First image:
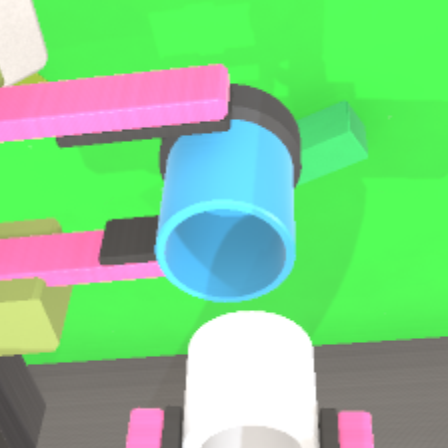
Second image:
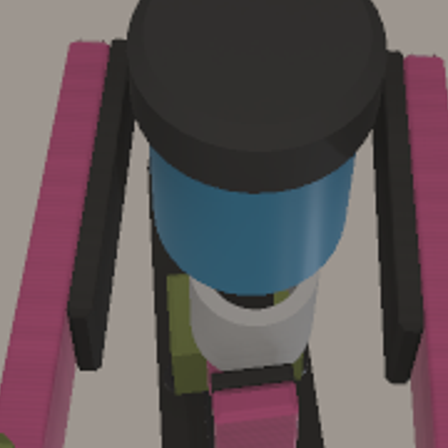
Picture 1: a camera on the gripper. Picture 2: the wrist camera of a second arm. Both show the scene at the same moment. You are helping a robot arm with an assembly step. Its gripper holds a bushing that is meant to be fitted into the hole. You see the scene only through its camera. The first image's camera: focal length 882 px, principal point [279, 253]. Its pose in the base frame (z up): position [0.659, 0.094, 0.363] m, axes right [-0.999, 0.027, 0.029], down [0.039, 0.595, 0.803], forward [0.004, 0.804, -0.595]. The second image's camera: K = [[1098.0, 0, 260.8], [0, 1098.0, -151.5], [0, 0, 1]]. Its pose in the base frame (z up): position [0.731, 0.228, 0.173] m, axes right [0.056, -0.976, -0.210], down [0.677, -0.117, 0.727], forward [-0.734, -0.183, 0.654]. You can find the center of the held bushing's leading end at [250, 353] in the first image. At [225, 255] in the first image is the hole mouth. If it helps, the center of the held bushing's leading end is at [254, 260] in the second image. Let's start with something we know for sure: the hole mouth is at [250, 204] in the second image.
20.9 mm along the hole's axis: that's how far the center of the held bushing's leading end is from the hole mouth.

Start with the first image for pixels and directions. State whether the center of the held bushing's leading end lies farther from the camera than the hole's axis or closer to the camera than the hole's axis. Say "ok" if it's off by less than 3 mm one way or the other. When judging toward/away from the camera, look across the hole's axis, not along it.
ok

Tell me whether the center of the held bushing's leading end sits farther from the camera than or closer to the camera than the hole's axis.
closer
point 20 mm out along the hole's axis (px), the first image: [220, 355]
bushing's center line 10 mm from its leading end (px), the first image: [250, 414]
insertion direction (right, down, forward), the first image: [-0.01, -0.68, 0.73]
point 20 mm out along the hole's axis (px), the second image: [246, 290]
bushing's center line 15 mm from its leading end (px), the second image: [251, 313]
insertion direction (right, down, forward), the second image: [0.03, -0.75, -0.66]
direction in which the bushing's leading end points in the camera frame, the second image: [0.03, -0.73, -0.68]
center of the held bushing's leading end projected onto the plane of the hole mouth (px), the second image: [259, 170]
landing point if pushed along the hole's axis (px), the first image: [252, 248]

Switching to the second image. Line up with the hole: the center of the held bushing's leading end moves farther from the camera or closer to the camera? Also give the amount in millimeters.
closer, 4.3 mm
